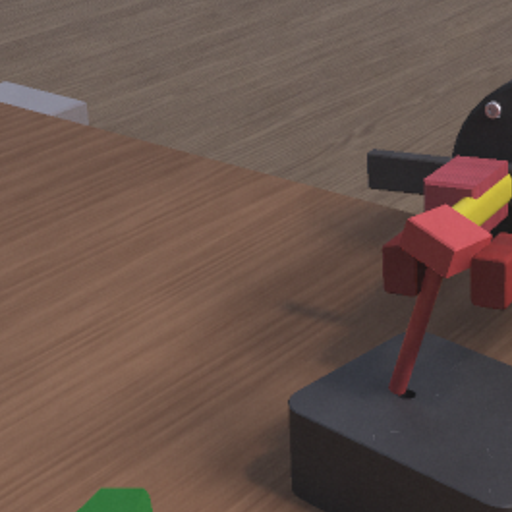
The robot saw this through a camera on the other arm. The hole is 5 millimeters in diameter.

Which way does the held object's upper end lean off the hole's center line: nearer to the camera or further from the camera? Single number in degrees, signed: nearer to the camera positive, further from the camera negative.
7
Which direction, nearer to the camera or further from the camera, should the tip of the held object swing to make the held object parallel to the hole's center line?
Nearer
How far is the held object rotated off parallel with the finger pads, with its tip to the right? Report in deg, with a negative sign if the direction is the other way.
-19
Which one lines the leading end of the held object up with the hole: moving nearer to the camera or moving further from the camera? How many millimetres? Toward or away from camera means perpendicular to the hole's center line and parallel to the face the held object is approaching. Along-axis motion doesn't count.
1.4 mm nearer
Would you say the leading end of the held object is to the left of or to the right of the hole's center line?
Left
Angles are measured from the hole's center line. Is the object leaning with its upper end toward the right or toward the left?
Its upper end is leaning toward the right.
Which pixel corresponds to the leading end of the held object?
x=397, y=389
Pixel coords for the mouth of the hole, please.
x=406, y=394
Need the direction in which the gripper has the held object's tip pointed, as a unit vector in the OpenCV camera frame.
[-0.27, 0.75, 0.60]
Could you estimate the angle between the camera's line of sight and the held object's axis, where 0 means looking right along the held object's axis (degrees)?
54
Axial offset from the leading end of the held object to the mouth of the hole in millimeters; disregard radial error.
0.8 mm
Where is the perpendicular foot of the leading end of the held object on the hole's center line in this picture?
x=406, y=391
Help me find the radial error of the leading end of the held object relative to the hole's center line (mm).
2.9
